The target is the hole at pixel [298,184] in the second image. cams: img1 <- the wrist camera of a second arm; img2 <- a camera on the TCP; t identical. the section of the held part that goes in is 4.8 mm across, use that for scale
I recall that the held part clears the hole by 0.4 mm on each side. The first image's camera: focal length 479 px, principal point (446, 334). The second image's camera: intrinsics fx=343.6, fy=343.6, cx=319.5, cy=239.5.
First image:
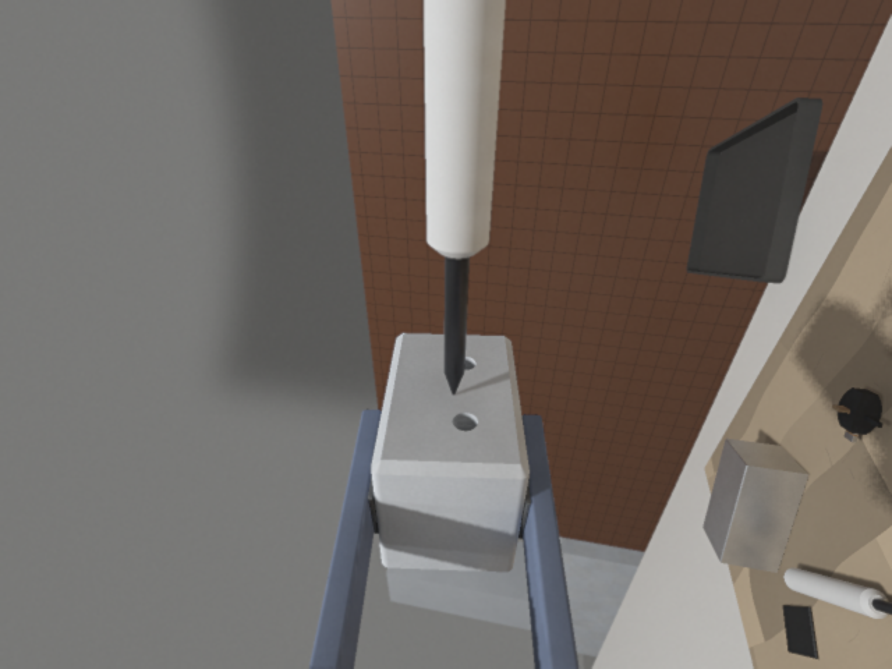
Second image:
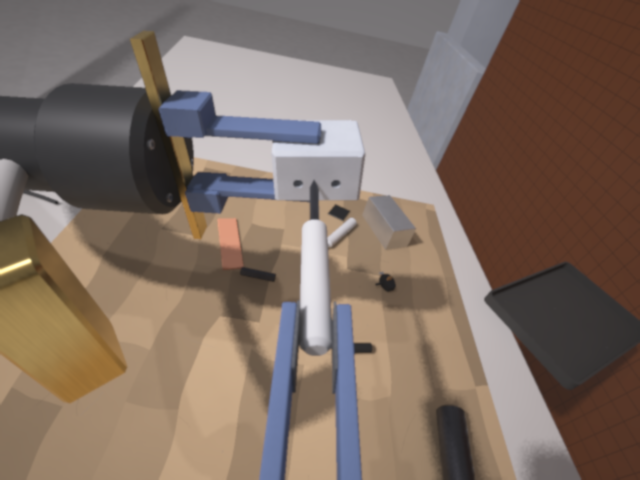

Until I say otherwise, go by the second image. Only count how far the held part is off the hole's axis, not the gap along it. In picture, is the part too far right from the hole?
Yes

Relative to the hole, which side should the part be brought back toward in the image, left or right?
Left

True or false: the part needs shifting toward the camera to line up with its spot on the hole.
False
